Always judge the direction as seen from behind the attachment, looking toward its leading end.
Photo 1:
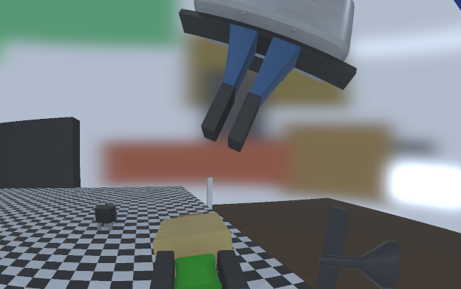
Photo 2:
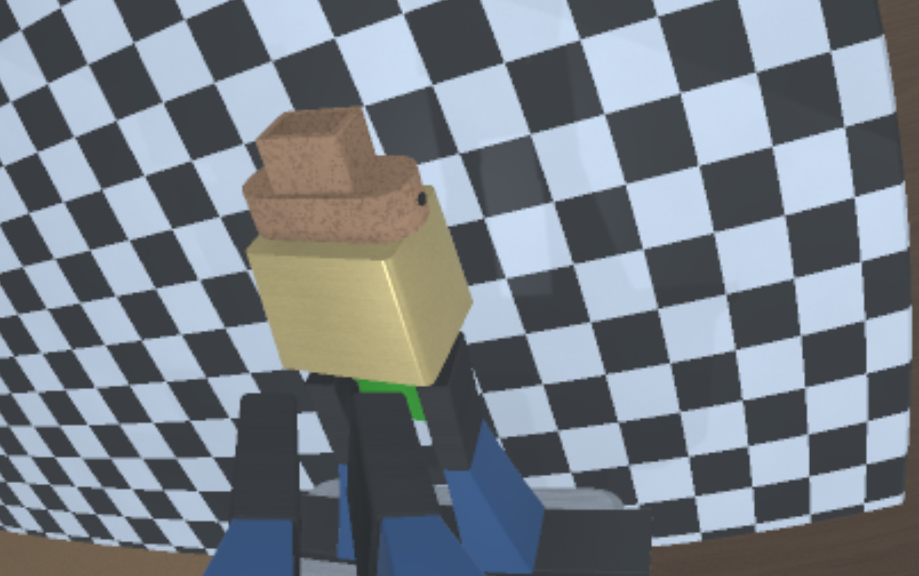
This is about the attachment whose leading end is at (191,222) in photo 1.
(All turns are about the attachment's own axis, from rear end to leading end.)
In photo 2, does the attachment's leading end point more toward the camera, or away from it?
Toward
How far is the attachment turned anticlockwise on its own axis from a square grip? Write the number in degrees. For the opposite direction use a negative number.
8.1
